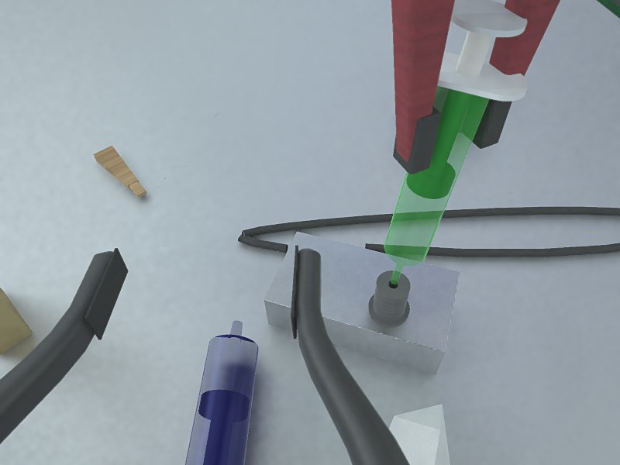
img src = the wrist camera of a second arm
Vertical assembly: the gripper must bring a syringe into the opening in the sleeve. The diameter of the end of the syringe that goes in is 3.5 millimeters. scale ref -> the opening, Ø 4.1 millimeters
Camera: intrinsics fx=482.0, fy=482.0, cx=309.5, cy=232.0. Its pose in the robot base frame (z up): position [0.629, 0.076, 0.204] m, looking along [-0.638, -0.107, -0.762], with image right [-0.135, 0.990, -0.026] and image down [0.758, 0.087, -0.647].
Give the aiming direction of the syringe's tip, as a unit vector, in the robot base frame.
[0.07, -0.11, -0.99]
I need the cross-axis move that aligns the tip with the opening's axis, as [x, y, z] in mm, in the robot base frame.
[-0.1, -0.1, 0.0]
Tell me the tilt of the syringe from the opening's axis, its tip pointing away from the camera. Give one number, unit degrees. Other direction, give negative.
-5
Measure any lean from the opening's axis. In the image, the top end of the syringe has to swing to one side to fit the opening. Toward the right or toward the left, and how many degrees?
Toward the left, 5°
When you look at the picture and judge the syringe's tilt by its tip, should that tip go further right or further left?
The tip should go further right.
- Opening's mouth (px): [393, 284]
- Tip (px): [393, 281]
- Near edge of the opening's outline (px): [392, 288]
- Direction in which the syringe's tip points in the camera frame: [-0.09, 0.69, 0.72]
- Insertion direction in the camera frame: [0.03, 0.65, 0.76]
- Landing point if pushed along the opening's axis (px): [393, 284]
